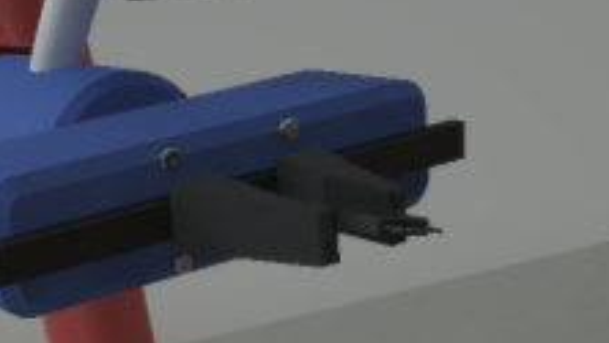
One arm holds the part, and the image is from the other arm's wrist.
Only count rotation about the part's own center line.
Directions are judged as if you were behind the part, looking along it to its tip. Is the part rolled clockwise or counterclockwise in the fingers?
counterclockwise
